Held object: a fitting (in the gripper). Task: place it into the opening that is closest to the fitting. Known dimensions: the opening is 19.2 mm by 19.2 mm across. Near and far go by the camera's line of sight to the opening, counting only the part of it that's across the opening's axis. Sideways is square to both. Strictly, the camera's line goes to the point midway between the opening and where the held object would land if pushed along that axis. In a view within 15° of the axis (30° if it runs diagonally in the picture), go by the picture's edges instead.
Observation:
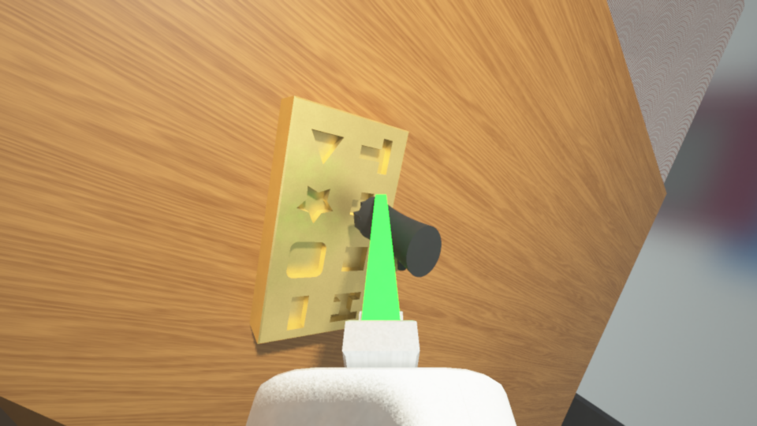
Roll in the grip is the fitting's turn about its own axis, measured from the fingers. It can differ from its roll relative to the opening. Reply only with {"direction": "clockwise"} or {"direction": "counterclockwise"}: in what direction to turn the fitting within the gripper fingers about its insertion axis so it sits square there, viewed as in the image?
{"direction": "counterclockwise"}
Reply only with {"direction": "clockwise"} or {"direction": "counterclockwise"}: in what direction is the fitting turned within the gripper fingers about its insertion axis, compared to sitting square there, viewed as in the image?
{"direction": "clockwise"}
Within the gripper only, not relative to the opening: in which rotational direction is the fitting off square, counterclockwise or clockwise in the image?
Clockwise
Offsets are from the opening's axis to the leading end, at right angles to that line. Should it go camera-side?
No.
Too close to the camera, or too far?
Too close.
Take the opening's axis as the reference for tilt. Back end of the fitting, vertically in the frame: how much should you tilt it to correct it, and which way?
5°, up
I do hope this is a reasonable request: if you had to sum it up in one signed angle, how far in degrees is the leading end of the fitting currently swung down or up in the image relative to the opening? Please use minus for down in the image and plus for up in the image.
+5°
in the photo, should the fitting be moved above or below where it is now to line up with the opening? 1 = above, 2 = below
1
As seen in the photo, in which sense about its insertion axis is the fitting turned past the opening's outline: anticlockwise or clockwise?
anticlockwise
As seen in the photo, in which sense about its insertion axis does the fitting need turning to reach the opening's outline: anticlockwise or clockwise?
clockwise
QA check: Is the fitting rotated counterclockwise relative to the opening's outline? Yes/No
Yes
